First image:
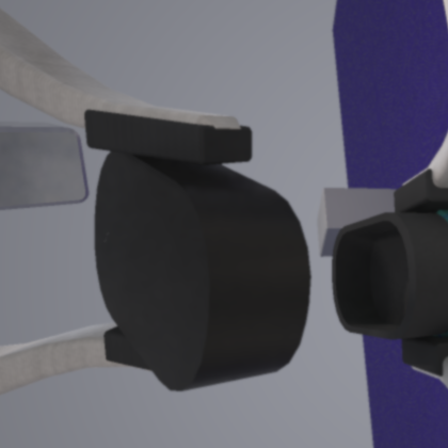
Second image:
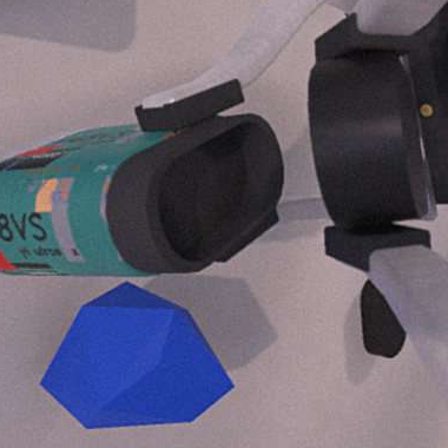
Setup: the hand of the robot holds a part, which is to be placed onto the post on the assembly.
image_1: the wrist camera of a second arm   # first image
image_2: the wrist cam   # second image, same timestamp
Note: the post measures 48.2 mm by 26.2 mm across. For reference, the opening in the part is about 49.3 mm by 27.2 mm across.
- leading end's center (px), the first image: (232,258)
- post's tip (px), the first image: (366,277)
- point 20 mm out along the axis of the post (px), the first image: (273,281)
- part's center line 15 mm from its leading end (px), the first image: (141,260)
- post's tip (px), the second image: (227,185)
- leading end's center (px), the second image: (343,150)
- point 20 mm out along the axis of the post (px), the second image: (304,181)
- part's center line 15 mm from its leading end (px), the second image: (412,140)
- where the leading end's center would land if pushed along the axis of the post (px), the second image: (233,159)
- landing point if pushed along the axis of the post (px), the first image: (373,255)
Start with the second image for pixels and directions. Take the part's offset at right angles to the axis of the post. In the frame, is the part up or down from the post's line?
It's up from the line in the frame.
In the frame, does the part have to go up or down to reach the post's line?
It has to go down in the frame.
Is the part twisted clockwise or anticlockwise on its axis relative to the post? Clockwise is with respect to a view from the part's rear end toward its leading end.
clockwise
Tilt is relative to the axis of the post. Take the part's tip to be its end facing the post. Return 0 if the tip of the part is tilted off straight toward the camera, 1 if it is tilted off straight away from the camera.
0
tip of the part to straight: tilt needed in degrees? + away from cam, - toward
+16°
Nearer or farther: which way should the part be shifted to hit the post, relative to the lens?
Nearer
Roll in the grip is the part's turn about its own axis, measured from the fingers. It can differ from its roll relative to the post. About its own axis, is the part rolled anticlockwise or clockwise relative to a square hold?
clockwise
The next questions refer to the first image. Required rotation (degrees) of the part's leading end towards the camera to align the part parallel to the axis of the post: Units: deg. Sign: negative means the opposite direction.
16
